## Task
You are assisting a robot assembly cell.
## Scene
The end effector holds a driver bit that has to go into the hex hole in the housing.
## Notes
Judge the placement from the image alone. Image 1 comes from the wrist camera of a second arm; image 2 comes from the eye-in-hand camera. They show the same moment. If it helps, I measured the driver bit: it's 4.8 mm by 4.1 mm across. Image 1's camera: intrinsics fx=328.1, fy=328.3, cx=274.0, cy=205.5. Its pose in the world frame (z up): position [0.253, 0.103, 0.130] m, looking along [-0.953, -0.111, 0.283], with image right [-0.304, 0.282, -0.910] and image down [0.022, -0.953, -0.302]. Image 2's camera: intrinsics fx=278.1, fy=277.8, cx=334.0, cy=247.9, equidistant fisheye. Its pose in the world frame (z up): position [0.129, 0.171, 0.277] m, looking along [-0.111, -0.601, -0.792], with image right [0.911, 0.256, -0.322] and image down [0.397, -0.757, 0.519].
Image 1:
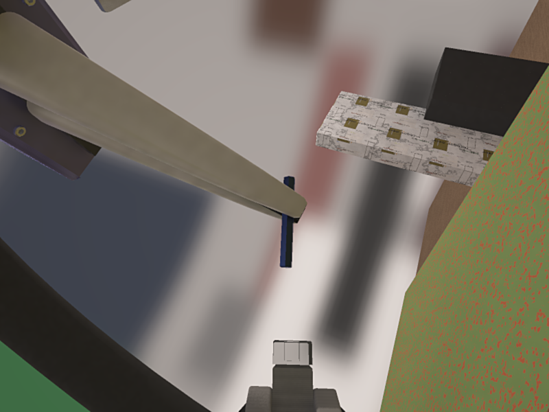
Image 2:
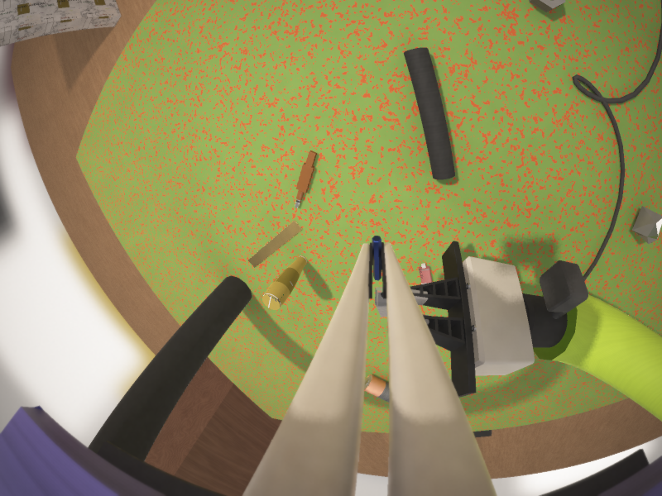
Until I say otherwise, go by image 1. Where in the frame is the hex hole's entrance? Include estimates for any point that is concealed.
(291, 341)

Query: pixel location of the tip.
(285, 267)

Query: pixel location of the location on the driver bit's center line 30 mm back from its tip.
(289, 187)

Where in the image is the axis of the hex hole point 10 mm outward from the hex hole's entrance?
(291, 309)

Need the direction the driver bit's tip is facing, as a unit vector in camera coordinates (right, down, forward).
[-0.05, 0.96, -0.26]

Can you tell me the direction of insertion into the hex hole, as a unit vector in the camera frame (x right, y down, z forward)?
[-0.02, 0.90, -0.43]

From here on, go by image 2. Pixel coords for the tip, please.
(377, 277)

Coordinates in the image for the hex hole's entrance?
(384, 294)

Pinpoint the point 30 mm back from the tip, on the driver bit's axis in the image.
(376, 244)

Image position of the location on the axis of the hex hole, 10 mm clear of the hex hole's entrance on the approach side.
(381, 286)

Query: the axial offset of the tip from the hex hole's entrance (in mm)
24 mm

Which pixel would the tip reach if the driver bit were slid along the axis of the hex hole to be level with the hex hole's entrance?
(384, 297)

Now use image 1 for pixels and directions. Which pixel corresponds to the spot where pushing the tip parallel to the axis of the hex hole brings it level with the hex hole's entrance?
(285, 341)

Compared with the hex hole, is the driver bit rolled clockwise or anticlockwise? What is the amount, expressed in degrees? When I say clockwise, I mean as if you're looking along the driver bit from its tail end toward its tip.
Hard to tell from this view: somewhere between 24° clockwise and 9° anticlockwise. A closer look or another angle would help.

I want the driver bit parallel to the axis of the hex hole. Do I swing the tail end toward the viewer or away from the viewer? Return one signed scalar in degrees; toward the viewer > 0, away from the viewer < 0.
-10

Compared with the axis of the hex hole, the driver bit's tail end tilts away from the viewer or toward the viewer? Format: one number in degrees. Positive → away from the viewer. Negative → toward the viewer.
-10

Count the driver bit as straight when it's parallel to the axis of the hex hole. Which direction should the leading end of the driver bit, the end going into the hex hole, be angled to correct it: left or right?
right

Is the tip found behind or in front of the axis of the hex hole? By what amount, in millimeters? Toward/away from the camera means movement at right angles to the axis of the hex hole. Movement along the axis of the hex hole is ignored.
0 mm

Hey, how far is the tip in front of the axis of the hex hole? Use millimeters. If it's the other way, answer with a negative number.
0

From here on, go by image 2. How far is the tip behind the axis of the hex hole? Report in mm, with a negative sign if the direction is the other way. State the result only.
-2

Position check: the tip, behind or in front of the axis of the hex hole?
in front
